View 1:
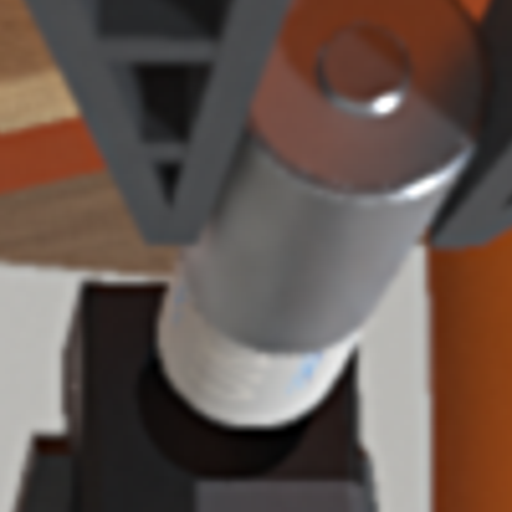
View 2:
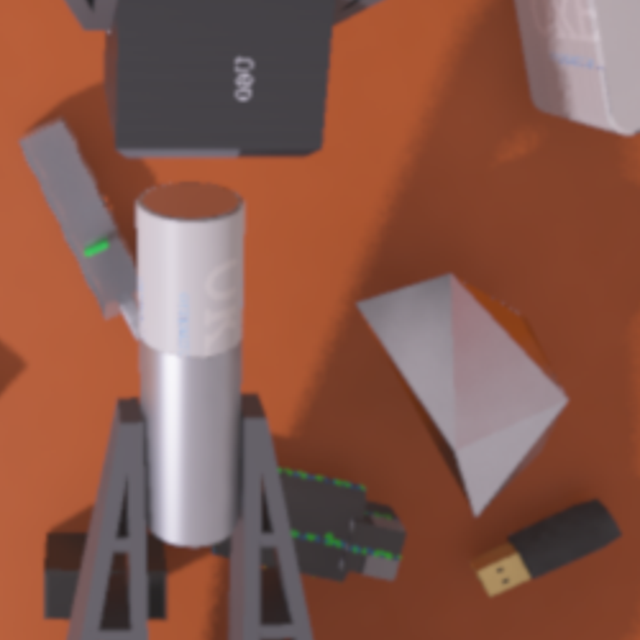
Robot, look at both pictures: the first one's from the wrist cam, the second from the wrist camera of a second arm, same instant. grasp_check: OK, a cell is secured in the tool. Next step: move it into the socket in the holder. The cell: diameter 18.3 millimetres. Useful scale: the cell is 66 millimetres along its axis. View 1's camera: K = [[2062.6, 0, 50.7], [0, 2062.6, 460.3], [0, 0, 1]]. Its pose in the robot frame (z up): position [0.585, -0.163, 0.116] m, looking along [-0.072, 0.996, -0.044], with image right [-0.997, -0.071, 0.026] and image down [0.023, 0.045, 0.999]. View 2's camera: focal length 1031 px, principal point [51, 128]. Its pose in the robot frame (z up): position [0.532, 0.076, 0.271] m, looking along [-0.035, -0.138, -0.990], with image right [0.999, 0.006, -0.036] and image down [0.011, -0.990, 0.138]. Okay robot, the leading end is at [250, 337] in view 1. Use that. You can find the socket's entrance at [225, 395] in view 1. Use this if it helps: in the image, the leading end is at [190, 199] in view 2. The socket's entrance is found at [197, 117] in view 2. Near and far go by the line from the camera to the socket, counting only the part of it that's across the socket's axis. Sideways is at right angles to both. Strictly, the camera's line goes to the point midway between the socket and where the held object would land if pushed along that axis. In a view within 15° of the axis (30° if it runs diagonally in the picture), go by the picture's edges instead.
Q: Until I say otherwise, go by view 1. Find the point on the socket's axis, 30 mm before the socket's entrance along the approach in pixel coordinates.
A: [273, 313]
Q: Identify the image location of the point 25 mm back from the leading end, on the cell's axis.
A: [284, 257]
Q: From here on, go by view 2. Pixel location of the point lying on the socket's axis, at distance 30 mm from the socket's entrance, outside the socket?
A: [189, 281]
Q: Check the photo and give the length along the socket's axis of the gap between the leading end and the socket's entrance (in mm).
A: 15.4 mm
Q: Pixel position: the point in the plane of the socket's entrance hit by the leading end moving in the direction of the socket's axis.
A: [194, 114]
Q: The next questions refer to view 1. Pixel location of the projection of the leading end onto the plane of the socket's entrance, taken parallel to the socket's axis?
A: [227, 377]
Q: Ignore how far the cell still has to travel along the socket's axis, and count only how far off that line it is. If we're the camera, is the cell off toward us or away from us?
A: away from us
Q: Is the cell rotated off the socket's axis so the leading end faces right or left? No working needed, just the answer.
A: Right
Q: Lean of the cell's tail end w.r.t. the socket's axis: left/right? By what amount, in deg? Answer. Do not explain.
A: Left, 2°
